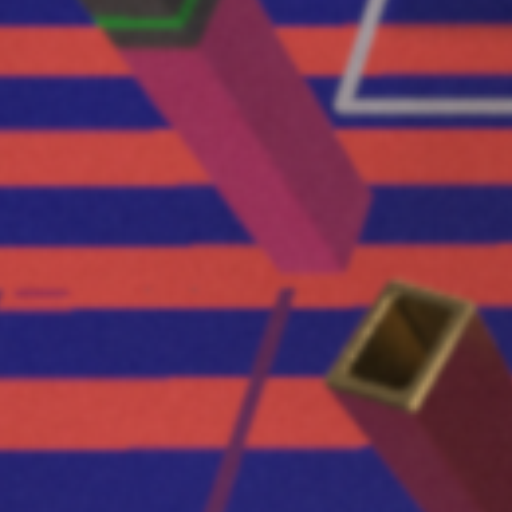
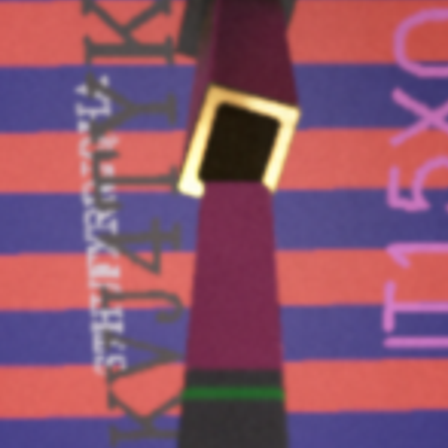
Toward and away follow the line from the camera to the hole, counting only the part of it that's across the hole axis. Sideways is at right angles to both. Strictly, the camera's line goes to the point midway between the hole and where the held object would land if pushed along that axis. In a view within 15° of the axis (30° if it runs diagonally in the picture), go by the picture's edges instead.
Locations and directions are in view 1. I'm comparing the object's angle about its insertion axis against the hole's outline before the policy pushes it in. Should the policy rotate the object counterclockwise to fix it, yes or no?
No.
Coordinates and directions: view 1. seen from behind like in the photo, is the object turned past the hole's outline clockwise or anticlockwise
anticlockwise
